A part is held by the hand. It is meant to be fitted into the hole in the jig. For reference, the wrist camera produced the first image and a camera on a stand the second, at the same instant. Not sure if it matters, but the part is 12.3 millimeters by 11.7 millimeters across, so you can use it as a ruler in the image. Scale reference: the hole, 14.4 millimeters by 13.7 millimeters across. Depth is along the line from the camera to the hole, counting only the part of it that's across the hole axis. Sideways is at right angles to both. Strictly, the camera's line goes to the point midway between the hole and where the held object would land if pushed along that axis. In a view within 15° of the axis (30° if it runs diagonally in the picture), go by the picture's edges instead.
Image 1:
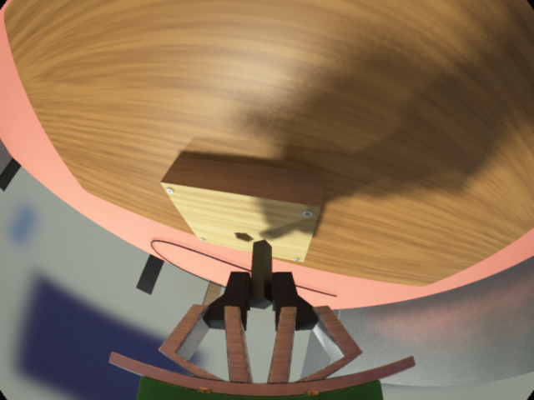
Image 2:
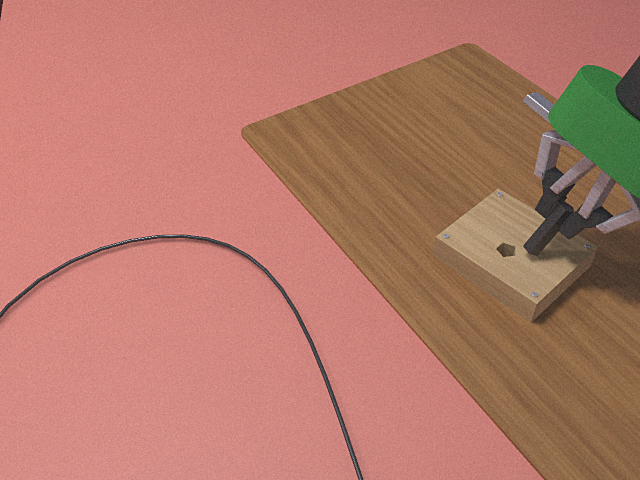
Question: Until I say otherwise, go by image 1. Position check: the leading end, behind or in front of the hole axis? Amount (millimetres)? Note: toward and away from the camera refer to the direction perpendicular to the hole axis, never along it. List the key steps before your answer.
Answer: Image 1: leading end at (261, 246), hole at (243, 237)
Image 2: leading end at (530, 249), hole at (506, 249)
Let g be the gap along the axis, d the offset away from image 1's camera, and s the offset to the right in image 1
s ≈ 12.9 mm
In image 1 it looks 2.2 mm out along the axis: 0.92 g + 0.39 d - 0.02 s = 2.2
In image 2 it looks 3.7 mm out along the axis: 0.7 g - 0.55 d - 0.45 s = 3.7
Solving: g = 6.5 mm, d = -9.0 mm
Answer: 9.0 mm in front

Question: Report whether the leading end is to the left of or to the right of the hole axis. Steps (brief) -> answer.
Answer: Leading end at (261, 246), hole at (243, 237)
Gap along the axis ≈ 6.5 mm
Pushed straight in, it lands at (264, 237)
Its miss has a component of 19.4 px to the right
Scale that way ≈ 1.5 px/mm
Offset = 19.4 / 1.5 = 12.9 mm
Answer: Right

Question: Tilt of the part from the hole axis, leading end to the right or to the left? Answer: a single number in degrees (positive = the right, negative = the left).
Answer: -7

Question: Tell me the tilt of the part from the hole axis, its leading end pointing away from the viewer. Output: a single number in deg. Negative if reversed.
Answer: 26
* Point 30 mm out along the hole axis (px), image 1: (231, 278)
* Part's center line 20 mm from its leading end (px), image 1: (261, 270)
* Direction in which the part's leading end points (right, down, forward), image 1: [0.00, -0.50, 0.87]
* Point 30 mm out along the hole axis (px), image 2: (514, 220)
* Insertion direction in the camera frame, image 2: [0.02, 0.69, 0.72]
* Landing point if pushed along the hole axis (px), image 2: (528, 256)
